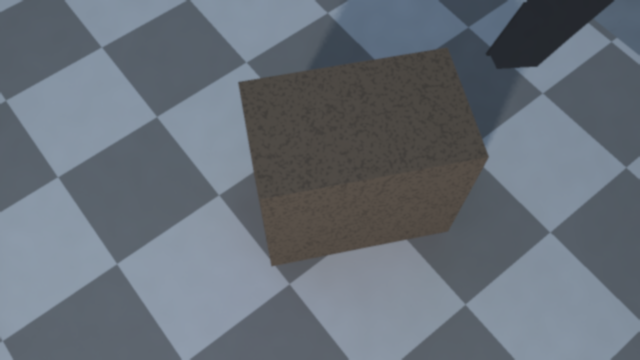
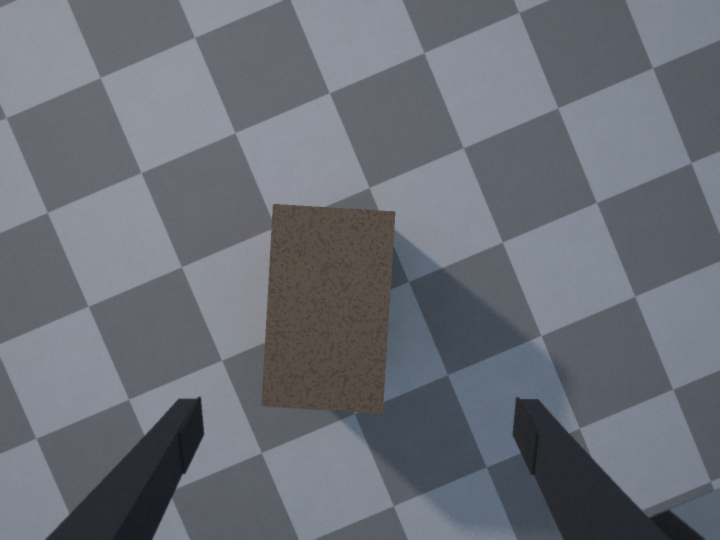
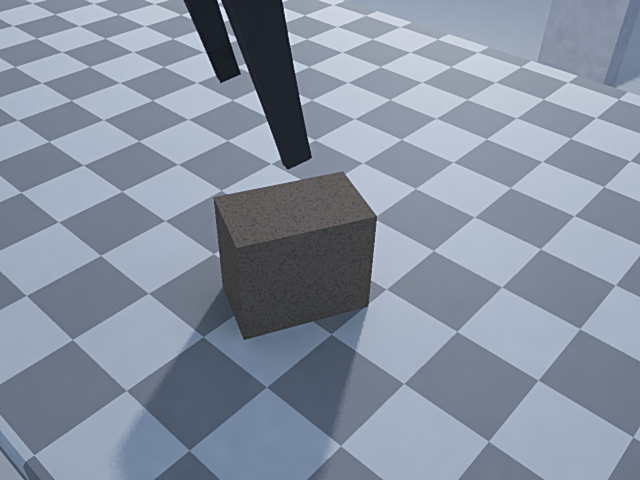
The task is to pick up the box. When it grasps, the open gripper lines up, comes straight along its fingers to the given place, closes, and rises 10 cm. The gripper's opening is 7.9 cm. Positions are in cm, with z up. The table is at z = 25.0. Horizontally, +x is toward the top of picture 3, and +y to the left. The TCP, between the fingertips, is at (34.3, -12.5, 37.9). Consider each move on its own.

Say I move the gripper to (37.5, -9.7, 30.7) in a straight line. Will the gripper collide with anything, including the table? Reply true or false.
true

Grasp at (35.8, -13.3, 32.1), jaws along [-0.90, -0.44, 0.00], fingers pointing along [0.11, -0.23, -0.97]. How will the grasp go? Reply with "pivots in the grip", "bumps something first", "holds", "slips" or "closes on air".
closes on air

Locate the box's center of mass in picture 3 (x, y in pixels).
(294, 254)

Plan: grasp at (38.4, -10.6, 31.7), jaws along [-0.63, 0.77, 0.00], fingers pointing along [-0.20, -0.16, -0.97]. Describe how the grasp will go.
The fingers miss it, and close on air.

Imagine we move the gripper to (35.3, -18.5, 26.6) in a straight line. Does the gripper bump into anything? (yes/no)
yes

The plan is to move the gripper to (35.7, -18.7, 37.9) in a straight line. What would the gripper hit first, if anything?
Nothing

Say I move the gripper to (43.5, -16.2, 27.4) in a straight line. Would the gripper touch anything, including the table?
Yes.

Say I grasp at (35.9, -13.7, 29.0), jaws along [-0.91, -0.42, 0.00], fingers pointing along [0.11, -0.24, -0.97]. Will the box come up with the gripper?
Yes

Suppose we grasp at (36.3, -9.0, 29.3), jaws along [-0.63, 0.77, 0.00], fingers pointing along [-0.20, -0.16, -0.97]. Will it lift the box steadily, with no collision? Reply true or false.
false

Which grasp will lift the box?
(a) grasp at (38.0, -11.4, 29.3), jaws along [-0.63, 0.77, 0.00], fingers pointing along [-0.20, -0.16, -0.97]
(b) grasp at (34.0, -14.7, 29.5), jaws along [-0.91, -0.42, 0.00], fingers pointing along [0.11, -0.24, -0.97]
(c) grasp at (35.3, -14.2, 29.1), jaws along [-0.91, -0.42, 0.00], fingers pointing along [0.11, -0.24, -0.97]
(c)
